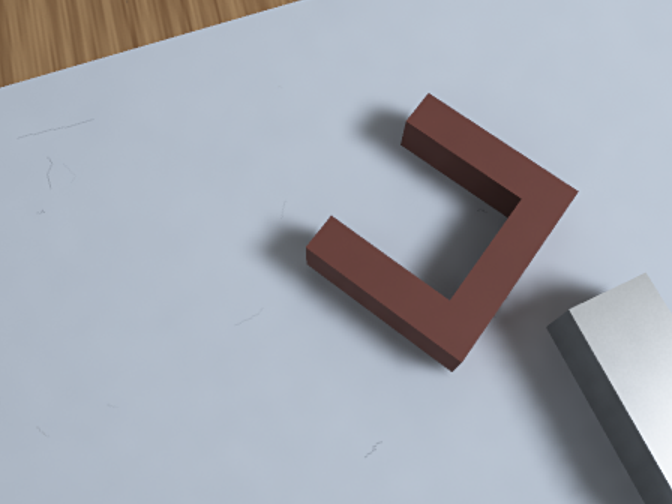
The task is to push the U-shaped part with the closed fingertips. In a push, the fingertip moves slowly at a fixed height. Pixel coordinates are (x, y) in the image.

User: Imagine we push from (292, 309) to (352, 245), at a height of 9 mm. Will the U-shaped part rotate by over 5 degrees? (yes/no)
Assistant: yes
